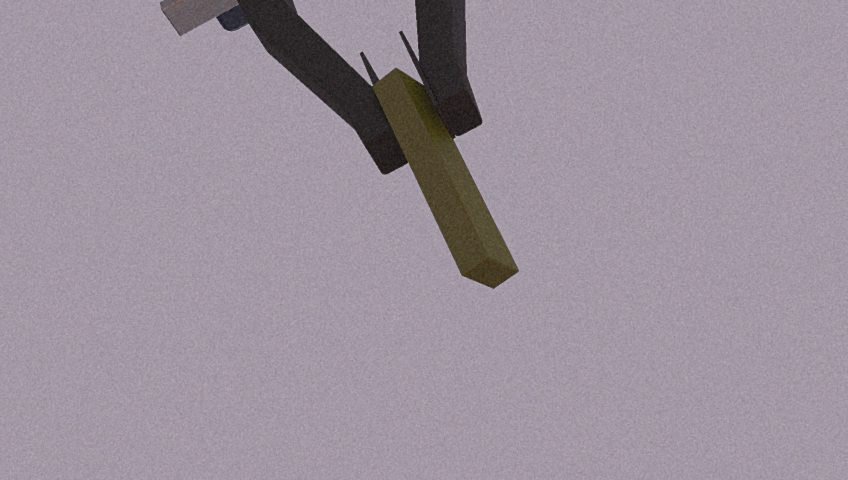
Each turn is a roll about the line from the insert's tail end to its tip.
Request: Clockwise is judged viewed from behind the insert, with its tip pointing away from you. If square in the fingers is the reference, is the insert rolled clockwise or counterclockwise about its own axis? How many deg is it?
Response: 16.7° clockwise
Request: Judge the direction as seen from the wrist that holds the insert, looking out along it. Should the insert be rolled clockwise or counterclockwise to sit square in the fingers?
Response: counterclockwise
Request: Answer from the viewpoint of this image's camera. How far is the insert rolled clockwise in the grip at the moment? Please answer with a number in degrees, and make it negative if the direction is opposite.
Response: -16.7
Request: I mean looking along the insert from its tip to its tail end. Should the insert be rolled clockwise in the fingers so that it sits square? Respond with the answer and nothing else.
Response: yes
